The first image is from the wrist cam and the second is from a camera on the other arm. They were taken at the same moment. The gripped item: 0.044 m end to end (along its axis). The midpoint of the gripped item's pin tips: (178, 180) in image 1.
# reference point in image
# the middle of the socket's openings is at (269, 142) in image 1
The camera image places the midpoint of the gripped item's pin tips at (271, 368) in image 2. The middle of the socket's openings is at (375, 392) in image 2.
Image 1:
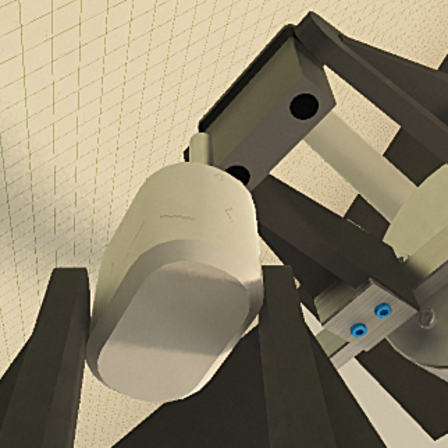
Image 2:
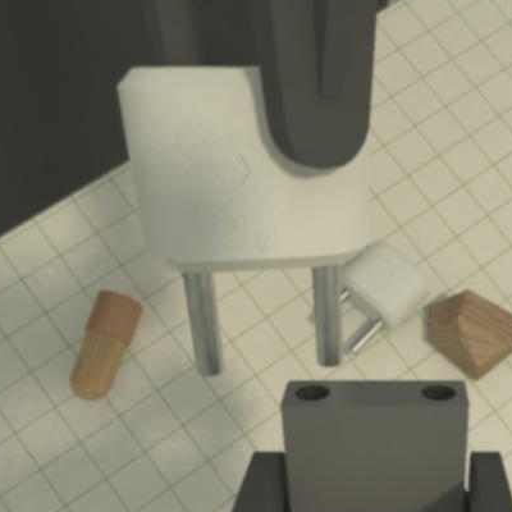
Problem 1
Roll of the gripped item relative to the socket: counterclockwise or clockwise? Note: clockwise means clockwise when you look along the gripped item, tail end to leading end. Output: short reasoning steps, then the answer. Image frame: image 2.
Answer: Across its leading end, its midline runs from (197, 374) to (343, 363)
Matched to the socket, that would run from (200, 368) to (343, 368)
So it's rolled about 11° counterclockwise
Answer: counterclockwise

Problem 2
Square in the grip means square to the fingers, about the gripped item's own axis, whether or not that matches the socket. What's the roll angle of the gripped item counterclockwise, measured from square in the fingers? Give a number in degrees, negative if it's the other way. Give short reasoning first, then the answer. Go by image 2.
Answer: Across its leading end, its midline runs from (197, 374) to (343, 363)
Square in the fingers, that would run from (204, 388) to (331, 351)
So it's rolled about 28° clockwise
Answer: -28

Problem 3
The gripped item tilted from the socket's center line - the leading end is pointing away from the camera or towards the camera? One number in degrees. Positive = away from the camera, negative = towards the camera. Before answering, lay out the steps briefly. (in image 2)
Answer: If it were straight, the gripped item would be seen about 66° from end-on
It's seen about 66° from end-on
Its tail end leans 66 - 66 = 0°
Answer: 0

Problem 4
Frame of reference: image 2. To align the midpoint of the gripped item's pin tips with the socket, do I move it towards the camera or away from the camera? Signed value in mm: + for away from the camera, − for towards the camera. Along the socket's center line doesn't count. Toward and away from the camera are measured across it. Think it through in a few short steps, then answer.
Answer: Image 2: leading end at (271, 368), socket at (375, 392)
Image 1: leading end at (178, 180), socket at (269, 142)
Let g be the gap along the axis, d the offset away from image 2's camera, and s the offset to the right in image 2
s ≈ -15.9 mm
In image 2 it looks 4.2 mm out along the axis: 0.89 g + 0.45 d + 0.04 s = 4.2
In image 1 it looks 3.9 mm out along the axis: 0.49 g - 0.6 d - 0.63 s = 3.9
Solving: g = 0.2 mm, d = 10.4 mm
Answer: -10.4

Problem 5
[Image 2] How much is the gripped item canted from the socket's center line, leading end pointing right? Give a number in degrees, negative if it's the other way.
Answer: 0

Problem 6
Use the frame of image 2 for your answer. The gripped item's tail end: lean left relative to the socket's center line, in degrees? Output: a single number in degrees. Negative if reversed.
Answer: 0
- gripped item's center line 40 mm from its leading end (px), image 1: (172, 320)
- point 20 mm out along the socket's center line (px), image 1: (279, 201)
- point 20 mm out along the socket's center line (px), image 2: (373, 262)
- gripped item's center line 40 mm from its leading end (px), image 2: (247, 97)
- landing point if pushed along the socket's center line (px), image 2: (271, 369)
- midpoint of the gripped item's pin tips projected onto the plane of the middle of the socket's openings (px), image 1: (178, 179)
